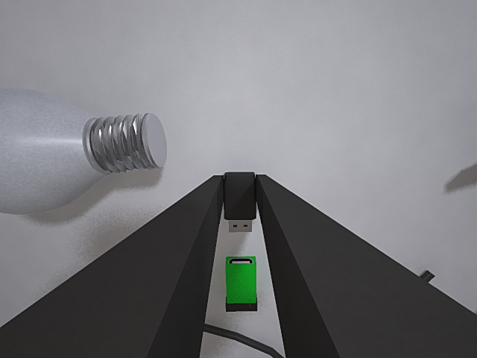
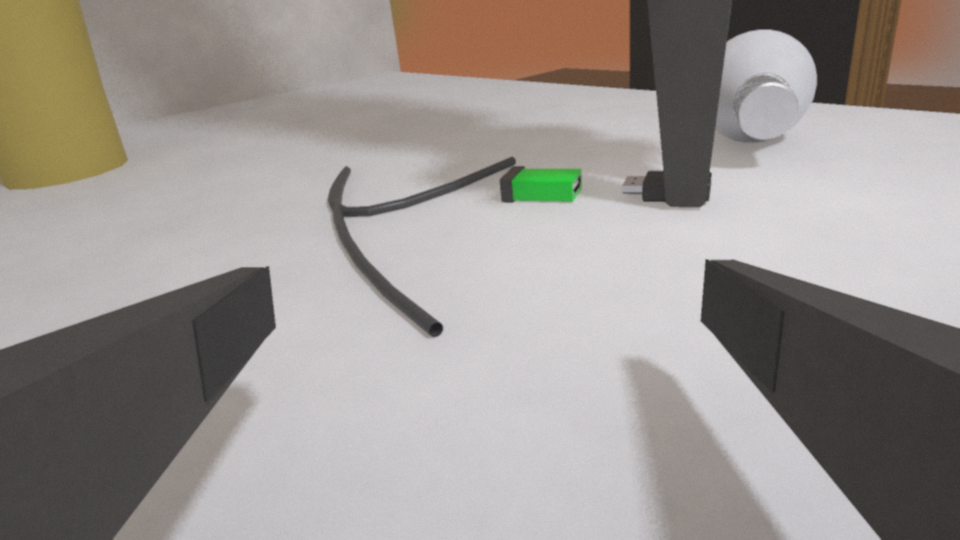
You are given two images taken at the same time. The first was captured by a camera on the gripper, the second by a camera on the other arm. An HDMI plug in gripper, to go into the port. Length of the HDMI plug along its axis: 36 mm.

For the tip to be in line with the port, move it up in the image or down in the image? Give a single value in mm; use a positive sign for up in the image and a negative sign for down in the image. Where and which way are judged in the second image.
0.0

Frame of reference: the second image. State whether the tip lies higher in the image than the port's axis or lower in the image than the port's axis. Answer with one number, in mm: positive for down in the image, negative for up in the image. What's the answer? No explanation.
0.0

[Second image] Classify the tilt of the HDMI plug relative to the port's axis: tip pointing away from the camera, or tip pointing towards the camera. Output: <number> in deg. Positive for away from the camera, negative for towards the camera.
0
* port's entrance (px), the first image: (240, 260)
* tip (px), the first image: (240, 230)
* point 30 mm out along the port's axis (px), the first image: (240, 217)
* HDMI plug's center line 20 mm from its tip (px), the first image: (239, 199)
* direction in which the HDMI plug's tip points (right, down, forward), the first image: [0.01, 0.97, 0.26]
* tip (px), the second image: (624, 185)
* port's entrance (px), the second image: (577, 184)
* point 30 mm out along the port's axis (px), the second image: (644, 185)
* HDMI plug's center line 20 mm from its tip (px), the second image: (671, 186)
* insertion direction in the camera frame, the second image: [-0.93, -0.07, 0.36]
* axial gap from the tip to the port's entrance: 21.4 mm
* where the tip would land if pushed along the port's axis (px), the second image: (577, 185)
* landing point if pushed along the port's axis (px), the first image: (240, 260)
